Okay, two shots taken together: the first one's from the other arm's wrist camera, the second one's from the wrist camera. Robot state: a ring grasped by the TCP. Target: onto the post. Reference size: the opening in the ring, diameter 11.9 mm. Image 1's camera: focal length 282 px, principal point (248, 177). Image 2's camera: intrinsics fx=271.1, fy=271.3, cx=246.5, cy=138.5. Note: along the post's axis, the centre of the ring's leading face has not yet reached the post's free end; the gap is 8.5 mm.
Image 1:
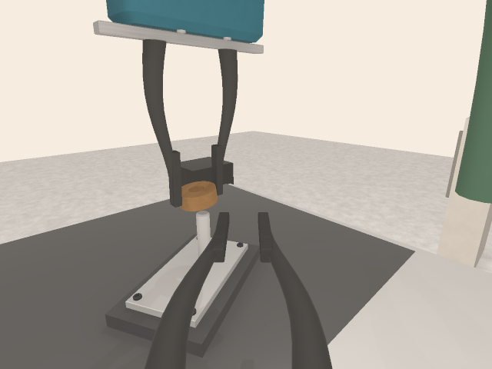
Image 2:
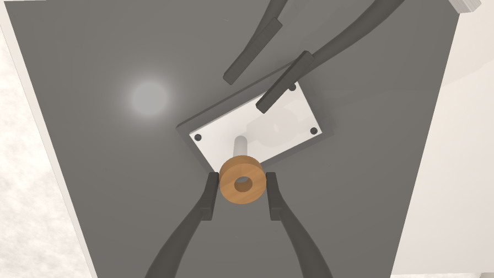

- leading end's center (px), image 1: (198, 202)
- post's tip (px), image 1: (202, 212)
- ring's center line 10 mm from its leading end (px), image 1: (196, 190)
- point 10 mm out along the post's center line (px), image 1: (202, 201)
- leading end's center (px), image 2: (241, 175)
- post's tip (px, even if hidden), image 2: (239, 165)
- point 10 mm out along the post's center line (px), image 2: (239, 172)
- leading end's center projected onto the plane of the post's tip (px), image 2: (241, 168)
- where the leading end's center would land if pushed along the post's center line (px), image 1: (199, 212)
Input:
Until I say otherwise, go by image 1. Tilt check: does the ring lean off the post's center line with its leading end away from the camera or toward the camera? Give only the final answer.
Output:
away
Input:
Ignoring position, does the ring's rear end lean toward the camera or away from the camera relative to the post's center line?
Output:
toward
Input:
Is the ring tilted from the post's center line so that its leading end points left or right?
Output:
right
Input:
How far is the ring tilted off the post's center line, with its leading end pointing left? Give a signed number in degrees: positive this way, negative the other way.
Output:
-7
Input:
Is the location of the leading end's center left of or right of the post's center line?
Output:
left
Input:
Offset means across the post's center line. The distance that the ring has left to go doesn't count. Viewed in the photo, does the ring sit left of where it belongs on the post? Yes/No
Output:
Yes
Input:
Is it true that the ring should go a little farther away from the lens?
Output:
No
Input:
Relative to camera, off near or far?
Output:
Far
